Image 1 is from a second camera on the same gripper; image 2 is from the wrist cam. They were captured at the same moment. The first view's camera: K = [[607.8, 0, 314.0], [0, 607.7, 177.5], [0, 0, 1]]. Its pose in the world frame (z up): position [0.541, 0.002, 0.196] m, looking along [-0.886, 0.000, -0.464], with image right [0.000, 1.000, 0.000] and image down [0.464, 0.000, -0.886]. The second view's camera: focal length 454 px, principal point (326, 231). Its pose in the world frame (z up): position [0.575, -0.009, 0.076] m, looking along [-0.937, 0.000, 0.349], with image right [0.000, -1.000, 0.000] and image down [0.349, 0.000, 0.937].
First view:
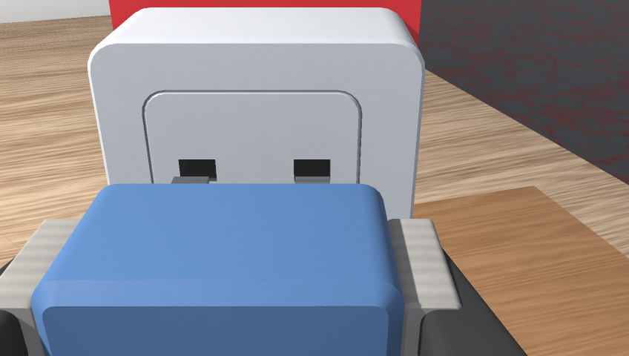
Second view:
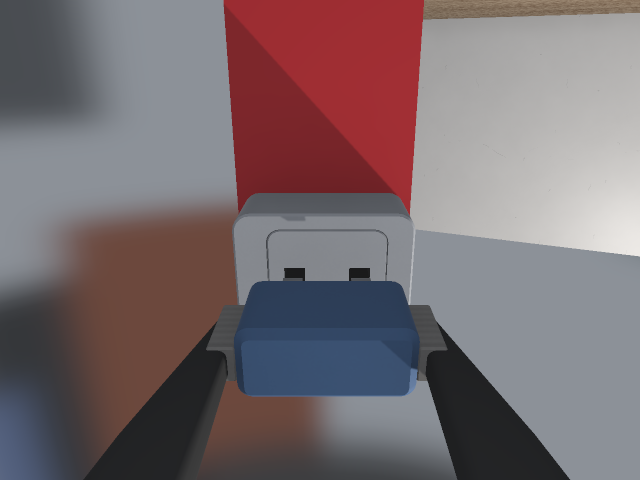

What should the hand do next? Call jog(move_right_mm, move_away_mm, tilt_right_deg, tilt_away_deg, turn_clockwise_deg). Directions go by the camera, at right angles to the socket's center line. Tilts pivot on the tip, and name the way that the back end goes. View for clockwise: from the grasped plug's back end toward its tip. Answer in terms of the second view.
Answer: jog(0.1, -0.1, 0, 0, 0)
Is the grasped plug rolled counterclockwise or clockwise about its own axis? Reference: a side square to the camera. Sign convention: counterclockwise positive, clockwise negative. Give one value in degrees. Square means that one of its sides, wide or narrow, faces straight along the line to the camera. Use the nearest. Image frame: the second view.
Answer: 0
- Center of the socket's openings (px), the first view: (254, 170)
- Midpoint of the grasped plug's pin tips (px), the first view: (252, 184)
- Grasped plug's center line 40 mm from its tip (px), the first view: (224, 333)
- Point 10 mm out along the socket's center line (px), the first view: (250, 196)
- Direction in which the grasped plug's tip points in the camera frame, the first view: [0.00, -0.46, 0.89]
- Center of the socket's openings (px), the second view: (327, 274)
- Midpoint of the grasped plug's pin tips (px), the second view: (326, 282)
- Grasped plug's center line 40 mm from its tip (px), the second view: (326, 357)
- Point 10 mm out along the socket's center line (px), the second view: (327, 288)
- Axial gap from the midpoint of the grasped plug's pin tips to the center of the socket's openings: 5.9 mm
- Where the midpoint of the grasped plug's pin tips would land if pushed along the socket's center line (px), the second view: (326, 274)
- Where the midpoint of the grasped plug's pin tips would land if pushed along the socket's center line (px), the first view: (255, 170)
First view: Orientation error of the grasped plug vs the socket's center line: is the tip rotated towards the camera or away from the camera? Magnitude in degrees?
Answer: 0°
